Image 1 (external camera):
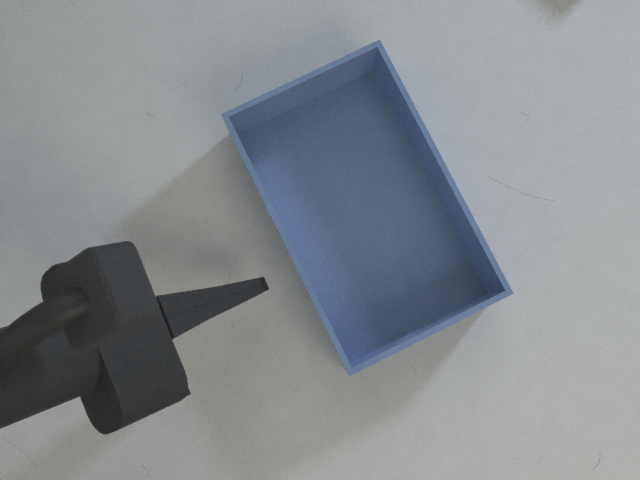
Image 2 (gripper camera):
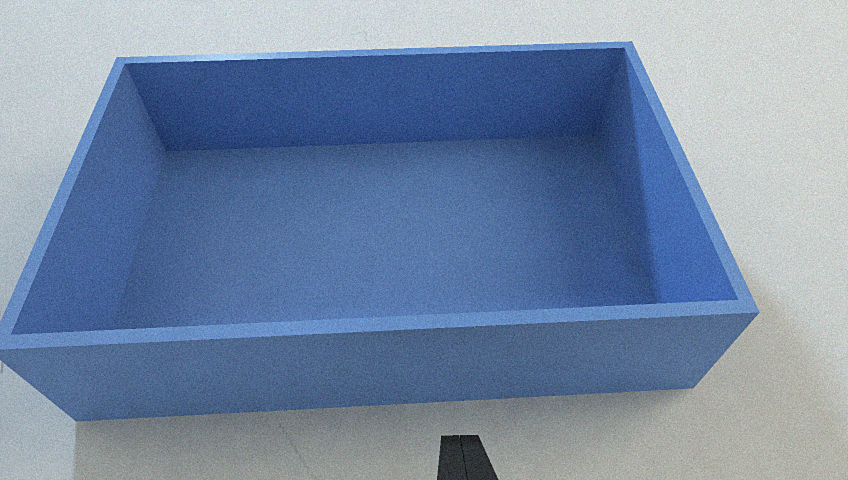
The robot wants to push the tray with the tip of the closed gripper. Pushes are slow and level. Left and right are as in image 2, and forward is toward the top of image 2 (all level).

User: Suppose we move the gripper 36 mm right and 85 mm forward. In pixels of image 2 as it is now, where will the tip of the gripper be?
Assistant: (556, 208)

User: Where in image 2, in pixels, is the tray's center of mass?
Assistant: (385, 225)

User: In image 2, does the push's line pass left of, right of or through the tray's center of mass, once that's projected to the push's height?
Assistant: Right of it

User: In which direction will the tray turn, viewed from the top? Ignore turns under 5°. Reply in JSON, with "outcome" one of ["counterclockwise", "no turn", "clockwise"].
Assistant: {"outcome": "counterclockwise"}

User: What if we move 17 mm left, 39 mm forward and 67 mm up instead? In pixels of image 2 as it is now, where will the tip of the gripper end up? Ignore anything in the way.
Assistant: (387, 162)
